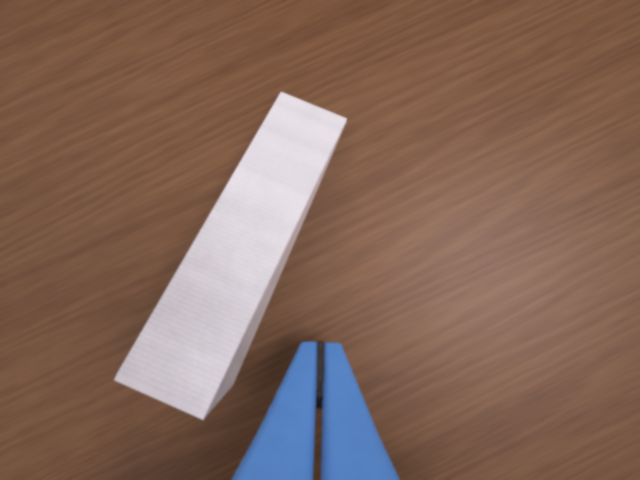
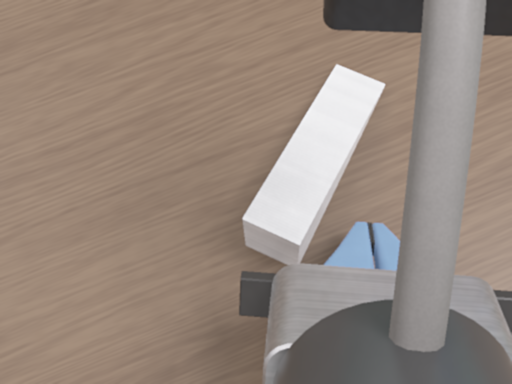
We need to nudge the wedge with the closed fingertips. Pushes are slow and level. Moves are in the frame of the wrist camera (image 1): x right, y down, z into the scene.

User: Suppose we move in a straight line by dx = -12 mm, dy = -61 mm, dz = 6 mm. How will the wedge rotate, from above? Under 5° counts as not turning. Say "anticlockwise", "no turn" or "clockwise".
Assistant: anticlockwise

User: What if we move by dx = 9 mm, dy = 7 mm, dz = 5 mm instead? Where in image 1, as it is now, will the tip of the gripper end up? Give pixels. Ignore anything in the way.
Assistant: (348, 366)

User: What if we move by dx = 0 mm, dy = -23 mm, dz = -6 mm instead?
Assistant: (320, 274)

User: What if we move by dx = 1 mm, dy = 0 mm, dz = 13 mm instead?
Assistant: (325, 338)
